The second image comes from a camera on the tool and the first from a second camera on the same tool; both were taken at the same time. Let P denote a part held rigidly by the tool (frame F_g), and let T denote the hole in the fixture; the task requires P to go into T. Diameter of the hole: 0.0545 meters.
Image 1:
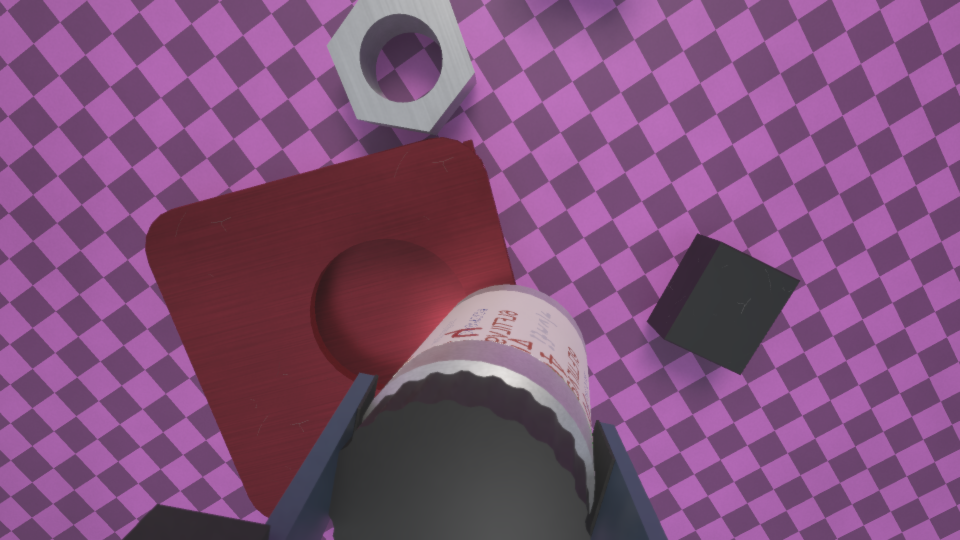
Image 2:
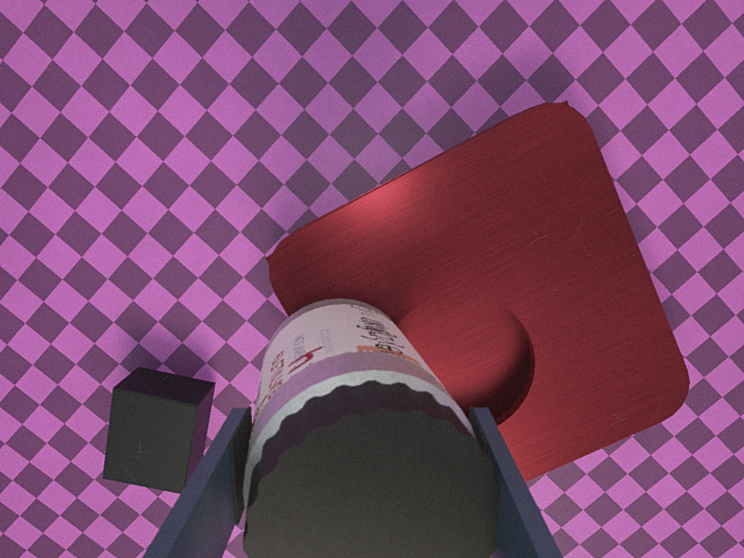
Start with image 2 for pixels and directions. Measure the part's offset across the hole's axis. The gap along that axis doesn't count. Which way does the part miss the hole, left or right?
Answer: left
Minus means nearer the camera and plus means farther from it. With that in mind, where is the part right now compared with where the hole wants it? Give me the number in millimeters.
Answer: -8 mm
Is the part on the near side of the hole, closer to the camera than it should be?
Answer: Yes
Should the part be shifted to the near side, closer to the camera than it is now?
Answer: No
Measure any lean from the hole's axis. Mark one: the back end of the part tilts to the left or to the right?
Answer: right
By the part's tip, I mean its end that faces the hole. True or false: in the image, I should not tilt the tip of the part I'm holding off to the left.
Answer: True
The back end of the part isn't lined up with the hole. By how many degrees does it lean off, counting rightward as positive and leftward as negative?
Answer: +10°
